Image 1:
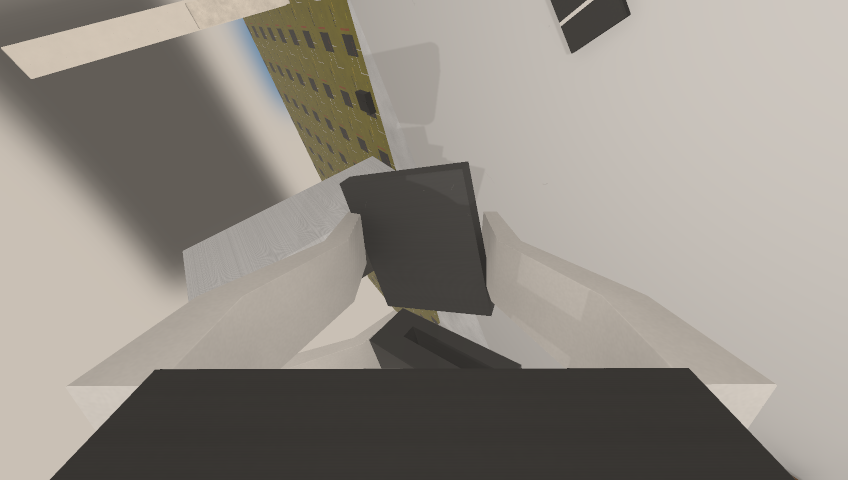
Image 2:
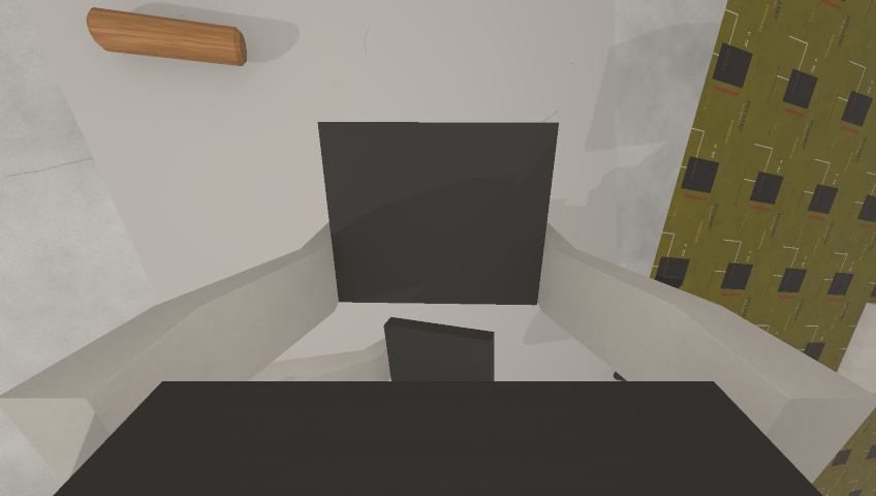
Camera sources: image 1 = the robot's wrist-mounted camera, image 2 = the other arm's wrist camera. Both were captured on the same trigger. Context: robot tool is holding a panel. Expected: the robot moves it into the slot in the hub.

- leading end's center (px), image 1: [438, 305]
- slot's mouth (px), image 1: [446, 351]
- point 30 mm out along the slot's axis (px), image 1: [433, 301]
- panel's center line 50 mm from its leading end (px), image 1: [406, 197]
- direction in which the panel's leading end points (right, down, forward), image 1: [0.25, 0.85, 0.47]
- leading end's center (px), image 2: [436, 328]
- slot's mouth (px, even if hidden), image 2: [427, 285]
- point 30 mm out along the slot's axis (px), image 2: [428, 351]
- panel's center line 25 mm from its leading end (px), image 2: [440, 375]
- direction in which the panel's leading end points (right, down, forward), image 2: [-0.06, -0.94, -0.35]
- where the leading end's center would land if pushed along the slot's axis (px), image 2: [437, 280]
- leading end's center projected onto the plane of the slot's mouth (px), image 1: [447, 340]
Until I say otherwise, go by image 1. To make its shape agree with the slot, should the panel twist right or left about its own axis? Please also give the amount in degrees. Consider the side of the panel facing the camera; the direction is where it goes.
left, 18°
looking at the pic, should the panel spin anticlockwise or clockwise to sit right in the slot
clockwise
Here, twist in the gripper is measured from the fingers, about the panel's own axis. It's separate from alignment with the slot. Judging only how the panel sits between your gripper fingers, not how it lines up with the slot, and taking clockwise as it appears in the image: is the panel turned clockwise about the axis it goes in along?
Yes
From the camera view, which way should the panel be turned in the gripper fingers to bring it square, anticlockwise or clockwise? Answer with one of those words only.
anticlockwise
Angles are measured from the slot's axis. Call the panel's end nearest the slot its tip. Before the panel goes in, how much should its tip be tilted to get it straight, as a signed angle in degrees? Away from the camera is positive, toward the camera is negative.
+3°
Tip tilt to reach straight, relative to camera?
3° away from the camera.
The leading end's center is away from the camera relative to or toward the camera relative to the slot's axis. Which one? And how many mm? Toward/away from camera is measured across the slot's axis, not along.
away, 6 mm
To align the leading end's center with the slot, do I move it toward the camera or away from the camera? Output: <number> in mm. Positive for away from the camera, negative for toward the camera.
-6
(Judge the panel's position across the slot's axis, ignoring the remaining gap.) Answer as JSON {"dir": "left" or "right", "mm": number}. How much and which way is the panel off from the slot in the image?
{"dir": "right", "mm": 2}
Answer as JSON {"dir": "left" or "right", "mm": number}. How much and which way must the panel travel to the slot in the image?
{"dir": "left", "mm": 2}
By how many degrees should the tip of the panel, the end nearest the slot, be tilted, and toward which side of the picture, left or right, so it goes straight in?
2° to the left
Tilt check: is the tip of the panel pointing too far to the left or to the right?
right
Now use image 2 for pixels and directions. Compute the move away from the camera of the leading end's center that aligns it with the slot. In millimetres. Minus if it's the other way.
-5
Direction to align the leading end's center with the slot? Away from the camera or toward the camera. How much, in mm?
toward, 5 mm
